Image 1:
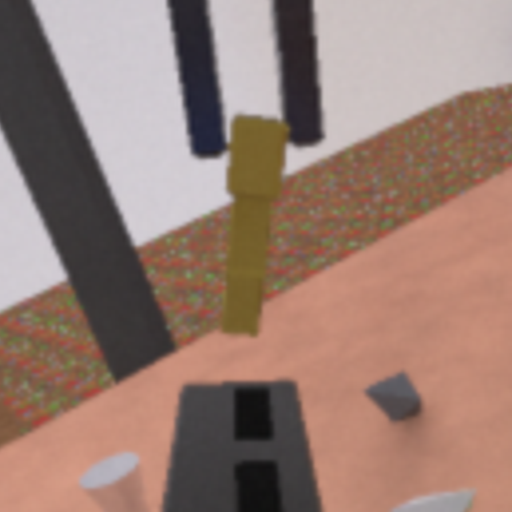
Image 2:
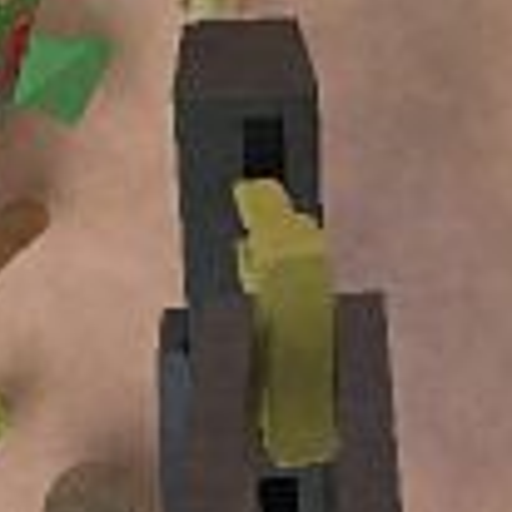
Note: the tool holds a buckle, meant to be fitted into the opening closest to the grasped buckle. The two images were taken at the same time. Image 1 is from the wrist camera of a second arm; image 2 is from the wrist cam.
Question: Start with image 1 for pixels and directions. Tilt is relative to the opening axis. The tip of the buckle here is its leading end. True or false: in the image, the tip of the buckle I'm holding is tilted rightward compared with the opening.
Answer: False
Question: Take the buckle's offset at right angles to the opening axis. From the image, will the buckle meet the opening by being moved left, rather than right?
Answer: No
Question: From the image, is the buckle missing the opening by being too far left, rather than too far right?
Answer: Yes
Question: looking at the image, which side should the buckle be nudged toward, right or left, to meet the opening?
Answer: right
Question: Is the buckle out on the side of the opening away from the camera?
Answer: No
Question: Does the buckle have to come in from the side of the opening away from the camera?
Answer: No
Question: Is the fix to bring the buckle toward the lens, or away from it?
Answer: Away from the lens, 3.0 mm.
